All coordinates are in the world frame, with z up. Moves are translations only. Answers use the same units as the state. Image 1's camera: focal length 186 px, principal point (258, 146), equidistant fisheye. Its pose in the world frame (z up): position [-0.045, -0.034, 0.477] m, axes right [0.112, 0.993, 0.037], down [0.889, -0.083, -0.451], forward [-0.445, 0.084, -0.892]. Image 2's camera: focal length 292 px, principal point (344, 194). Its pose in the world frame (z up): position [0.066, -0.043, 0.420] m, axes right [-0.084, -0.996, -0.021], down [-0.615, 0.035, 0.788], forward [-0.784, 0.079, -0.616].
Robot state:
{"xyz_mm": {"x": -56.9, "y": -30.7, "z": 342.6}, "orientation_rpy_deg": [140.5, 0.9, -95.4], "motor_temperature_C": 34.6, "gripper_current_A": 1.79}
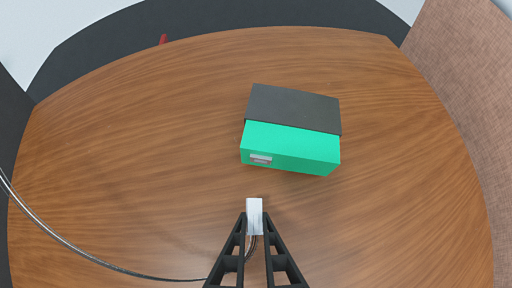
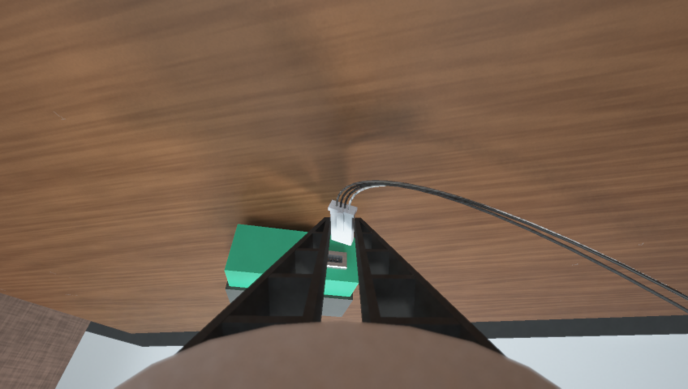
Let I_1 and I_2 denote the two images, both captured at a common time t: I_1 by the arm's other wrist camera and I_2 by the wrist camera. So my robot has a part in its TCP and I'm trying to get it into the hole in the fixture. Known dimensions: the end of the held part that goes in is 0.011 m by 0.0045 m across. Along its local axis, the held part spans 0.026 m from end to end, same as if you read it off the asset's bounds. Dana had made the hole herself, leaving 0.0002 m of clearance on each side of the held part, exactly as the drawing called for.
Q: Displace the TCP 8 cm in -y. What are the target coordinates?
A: {"x": -56.9, "y": -110.7, "z": 342.6}
